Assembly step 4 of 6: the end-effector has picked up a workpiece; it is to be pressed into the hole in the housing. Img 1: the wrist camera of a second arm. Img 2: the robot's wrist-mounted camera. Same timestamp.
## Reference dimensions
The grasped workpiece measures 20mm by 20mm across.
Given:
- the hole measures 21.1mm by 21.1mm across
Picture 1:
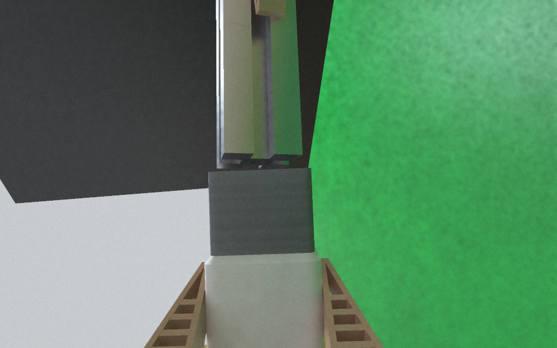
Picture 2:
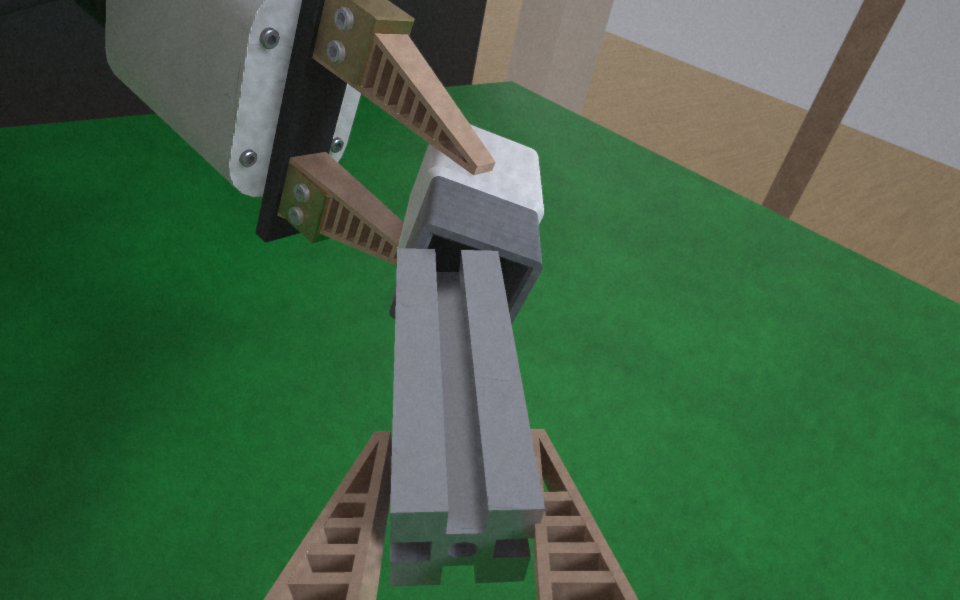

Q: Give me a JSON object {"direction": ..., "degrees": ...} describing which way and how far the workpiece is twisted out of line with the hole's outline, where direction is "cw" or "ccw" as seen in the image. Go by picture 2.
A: {"direction": "ccw", "degrees": 16}
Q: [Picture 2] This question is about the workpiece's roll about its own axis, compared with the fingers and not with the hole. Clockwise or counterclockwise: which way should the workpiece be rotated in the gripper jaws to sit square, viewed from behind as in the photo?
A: Counterclockwise
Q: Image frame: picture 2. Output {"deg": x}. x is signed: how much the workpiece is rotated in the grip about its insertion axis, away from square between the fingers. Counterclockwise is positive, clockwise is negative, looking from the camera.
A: {"deg": -7}
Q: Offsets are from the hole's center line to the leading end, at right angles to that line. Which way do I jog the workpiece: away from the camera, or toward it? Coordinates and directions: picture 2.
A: away
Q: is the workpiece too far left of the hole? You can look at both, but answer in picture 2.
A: yes
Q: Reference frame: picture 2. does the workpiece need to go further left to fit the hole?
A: no
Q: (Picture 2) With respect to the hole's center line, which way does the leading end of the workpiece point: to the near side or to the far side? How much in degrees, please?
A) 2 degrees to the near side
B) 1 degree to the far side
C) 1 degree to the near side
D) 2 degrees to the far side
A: A
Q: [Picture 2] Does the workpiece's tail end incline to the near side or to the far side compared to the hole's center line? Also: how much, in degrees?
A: Far side, 2 degrees
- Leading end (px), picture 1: (256, 162)
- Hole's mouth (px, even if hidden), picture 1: (262, 172)
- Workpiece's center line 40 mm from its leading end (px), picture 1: (253, 29)
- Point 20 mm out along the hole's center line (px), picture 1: (260, 103)
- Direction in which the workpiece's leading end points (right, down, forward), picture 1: [0.03, 0.98, -0.17]
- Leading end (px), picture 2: (445, 288)
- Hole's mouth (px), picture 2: (463, 291)
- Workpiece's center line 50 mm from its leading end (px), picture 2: (459, 503)
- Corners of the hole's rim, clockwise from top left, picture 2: (432, 236), (528, 269), (490, 339), (401, 311)
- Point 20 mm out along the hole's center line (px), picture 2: (458, 355)
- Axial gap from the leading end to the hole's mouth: 2.7 mm
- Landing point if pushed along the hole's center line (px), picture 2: (446, 280)
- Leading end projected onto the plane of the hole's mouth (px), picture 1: (257, 172)
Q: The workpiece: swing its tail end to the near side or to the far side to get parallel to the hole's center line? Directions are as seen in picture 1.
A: Near side
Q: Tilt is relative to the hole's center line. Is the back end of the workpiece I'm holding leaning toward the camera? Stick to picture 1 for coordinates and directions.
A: No.
